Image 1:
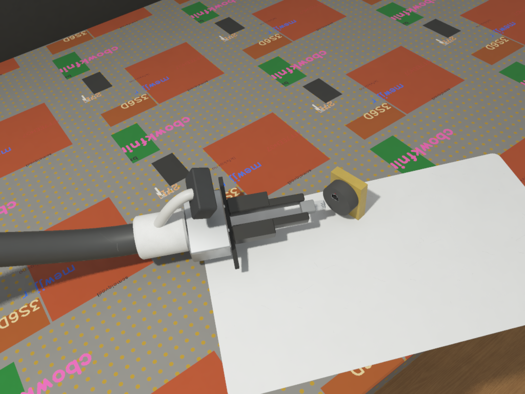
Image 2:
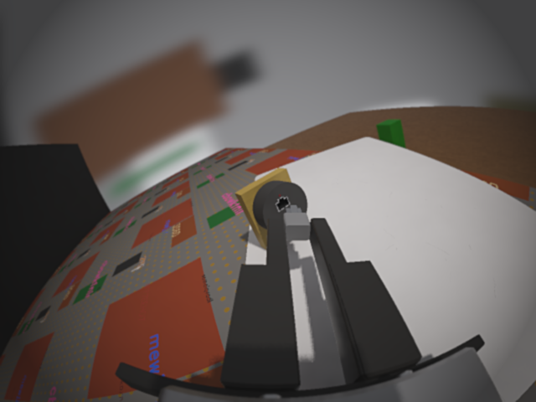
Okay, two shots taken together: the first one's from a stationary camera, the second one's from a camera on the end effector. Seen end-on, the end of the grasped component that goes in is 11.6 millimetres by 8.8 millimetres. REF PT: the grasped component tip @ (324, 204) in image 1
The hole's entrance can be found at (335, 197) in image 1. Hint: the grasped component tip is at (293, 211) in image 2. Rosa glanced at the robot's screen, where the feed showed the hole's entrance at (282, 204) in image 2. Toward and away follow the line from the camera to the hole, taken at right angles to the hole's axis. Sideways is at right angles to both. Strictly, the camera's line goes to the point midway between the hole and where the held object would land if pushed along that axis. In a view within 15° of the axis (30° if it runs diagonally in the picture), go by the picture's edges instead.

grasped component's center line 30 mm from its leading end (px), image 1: (303, 208)
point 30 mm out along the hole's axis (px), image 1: (321, 210)
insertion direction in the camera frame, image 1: [0.71, -0.56, 0.43]
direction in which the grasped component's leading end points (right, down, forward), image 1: [0.98, -0.17, 0.10]
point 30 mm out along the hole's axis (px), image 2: (305, 210)
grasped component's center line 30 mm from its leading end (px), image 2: (297, 230)
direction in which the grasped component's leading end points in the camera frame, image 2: [0.02, -0.37, 0.93]
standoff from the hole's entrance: 18.3 mm
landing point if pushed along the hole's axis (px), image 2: (280, 207)
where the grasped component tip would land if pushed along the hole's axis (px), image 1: (333, 196)
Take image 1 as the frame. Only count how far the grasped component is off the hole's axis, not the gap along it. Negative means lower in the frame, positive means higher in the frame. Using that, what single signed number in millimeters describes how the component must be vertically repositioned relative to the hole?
-2.7 mm
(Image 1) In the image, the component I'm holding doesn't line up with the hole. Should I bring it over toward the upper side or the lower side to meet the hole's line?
lower
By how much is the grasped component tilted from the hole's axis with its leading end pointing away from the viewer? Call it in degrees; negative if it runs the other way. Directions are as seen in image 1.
-15
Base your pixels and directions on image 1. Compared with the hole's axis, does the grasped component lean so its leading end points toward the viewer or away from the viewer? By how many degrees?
toward, 15°
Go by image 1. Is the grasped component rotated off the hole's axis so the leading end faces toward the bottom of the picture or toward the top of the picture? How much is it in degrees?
down, 30°
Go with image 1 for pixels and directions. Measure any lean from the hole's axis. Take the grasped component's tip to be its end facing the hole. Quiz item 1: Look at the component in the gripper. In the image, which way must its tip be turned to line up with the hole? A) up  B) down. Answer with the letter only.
A
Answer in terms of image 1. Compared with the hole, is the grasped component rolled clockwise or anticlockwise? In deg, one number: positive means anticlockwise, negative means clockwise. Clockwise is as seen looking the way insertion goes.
-22
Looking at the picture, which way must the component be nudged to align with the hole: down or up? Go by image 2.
Up
